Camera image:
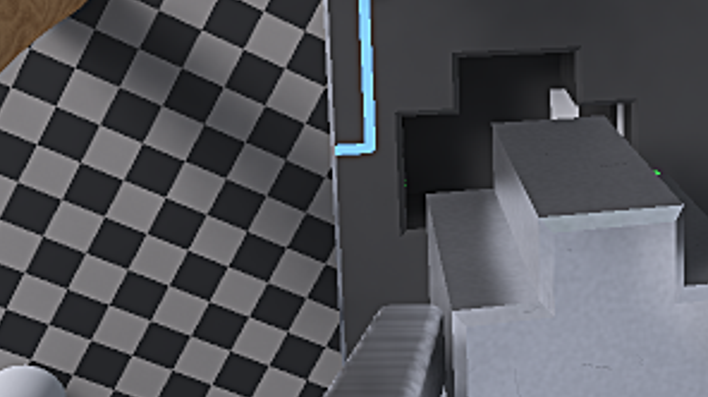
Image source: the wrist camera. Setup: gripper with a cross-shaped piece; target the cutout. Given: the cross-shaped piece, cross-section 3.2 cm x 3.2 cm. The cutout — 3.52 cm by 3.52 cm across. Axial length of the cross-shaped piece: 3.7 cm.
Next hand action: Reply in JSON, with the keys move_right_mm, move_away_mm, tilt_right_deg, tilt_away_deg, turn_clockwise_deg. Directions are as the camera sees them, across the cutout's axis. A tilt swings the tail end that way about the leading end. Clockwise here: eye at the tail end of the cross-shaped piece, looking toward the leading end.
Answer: {"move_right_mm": -0.5, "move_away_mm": -2.0, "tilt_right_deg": -2, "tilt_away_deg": -1, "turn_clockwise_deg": 0}
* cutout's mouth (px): (520, 167)
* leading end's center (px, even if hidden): (549, 234)
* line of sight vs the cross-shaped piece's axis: 23.4°
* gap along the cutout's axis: 24 mm
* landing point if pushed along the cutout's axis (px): (527, 178)
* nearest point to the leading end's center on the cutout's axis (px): (540, 222)
